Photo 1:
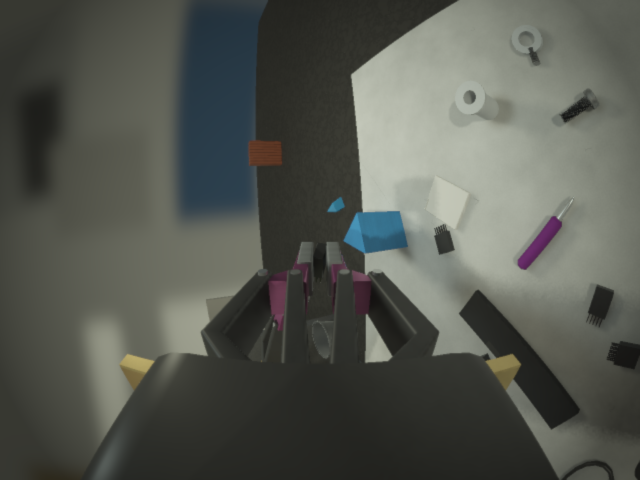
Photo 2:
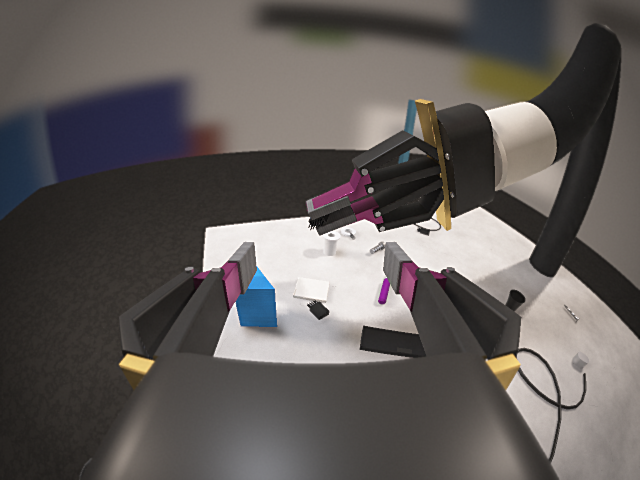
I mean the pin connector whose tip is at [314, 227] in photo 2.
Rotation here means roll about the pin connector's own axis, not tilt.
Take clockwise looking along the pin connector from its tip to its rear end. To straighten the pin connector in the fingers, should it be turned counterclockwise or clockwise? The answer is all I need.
Clockwise

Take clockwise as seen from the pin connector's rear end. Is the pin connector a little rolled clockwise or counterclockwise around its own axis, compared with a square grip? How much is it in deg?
11 degrees clockwise

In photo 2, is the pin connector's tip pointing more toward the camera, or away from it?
Toward

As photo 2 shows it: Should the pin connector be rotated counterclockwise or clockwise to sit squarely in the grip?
Clockwise
